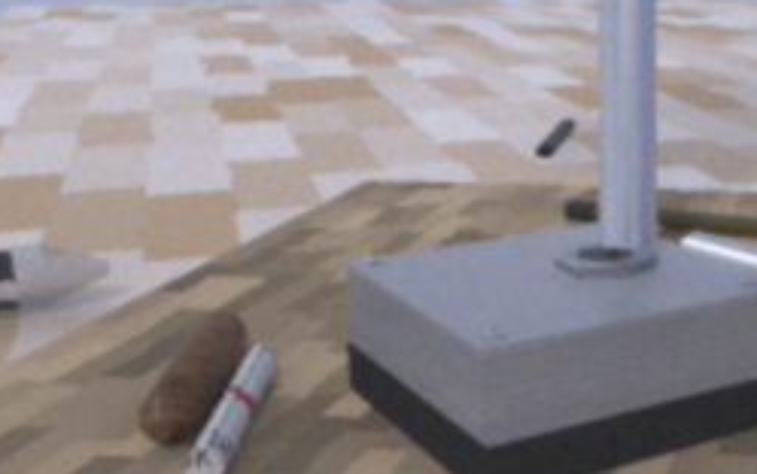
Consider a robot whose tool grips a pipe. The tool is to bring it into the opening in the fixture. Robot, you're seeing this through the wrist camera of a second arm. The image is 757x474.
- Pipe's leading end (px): [627, 245]
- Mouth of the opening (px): [605, 253]
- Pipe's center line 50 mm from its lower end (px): [627, 32]
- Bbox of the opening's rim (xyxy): [576, 246, 633, 261]
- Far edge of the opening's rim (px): [605, 246]
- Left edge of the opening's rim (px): [576, 254]
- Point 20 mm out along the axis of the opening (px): [602, 174]
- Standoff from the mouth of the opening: 5.0 mm
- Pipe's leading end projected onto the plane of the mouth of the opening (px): [628, 265]
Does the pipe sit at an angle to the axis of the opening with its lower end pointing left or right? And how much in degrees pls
Left, 1 degree
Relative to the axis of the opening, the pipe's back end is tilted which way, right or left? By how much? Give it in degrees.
Right, 1 degree
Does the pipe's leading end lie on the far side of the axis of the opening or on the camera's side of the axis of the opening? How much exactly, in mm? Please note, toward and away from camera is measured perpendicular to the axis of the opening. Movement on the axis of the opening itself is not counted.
Hard to tell from this view: somewhere between 15.0 mm to the camera's side and 3.0 mm to the camera's side. A closer look or another angle would help.
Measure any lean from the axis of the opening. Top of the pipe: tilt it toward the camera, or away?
Toward
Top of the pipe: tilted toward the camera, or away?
Away
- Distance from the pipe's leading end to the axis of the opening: 12.5 mm
